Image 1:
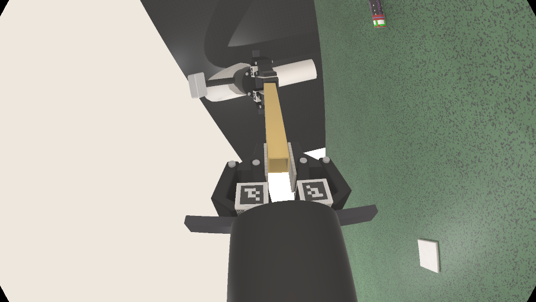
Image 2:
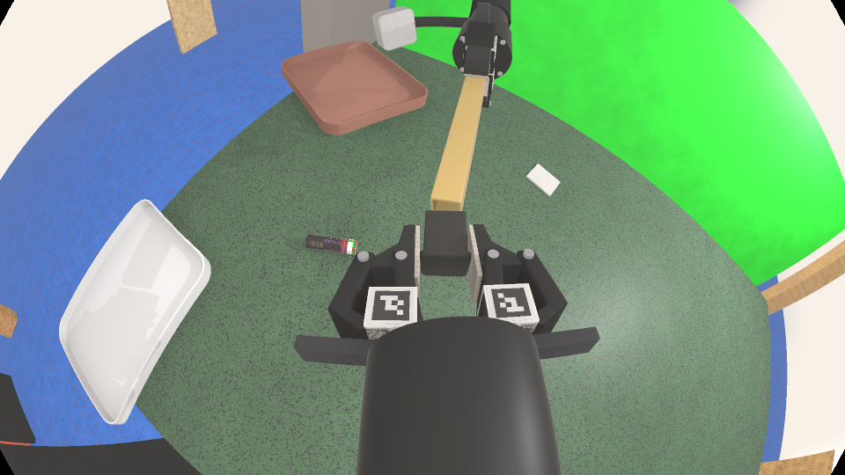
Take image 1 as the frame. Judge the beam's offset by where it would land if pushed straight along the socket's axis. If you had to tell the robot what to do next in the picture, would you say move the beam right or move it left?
I'd say move it right.
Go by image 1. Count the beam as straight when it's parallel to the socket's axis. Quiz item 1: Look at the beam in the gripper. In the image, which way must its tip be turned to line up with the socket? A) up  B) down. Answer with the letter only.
B
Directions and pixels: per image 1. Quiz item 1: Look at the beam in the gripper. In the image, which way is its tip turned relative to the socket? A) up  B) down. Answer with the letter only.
A
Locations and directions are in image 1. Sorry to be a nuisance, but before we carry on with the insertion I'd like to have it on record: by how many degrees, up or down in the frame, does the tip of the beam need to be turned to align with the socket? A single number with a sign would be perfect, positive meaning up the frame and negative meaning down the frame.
-11°
